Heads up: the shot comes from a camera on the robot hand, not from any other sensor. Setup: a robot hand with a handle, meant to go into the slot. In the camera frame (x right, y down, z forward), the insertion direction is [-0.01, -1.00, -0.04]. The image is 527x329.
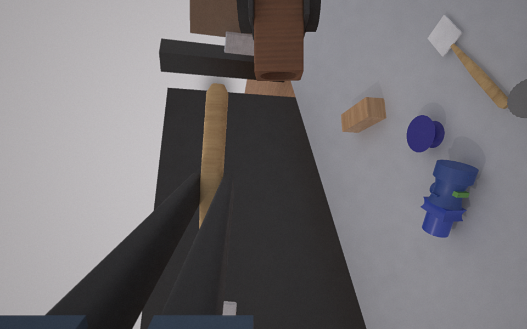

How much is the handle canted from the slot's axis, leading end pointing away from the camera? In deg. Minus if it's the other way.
6
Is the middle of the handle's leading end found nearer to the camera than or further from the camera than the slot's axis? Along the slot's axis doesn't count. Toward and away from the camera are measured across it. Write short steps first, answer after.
Leading end at (218, 85), slot at (278, 76)
Gap along the axis ≈ 0.5 mm
Pushed straight in, it lands at (218, 84)
Its miss has a component of 8.4 px further from the camera
Scale that way ≈ 0.55 px/mm
Offset = 8.4 / 0.55 = 15.3 mm
Answer: Further
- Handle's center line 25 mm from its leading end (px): (214, 136)
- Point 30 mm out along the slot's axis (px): (279, 145)
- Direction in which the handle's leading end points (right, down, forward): [0.05, -1.00, 0.07]
